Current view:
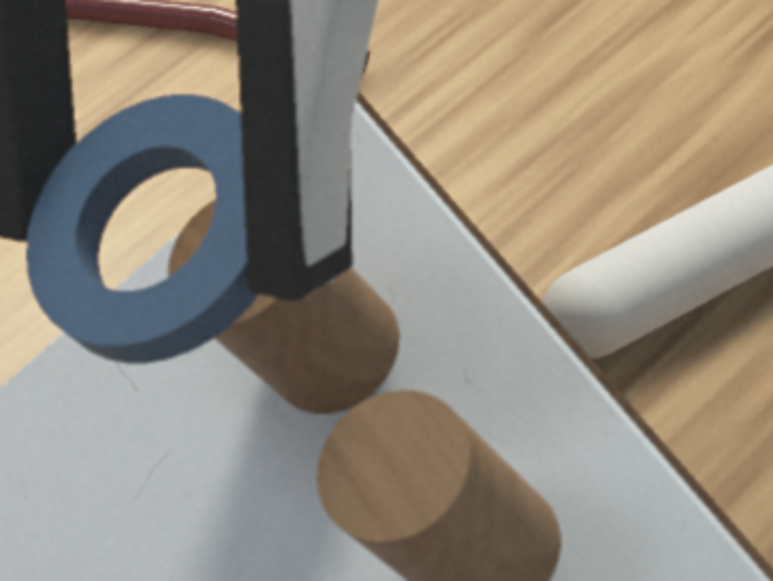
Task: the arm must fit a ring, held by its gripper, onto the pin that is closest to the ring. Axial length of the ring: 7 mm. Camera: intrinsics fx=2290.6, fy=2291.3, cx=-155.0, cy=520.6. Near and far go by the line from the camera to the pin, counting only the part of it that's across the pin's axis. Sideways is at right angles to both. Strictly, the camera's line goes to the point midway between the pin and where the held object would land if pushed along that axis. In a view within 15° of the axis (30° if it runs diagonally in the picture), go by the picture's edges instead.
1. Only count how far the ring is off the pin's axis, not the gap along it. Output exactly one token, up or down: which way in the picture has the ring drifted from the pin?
down
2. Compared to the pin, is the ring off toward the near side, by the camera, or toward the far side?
Toward the far side, 2.7 mm.
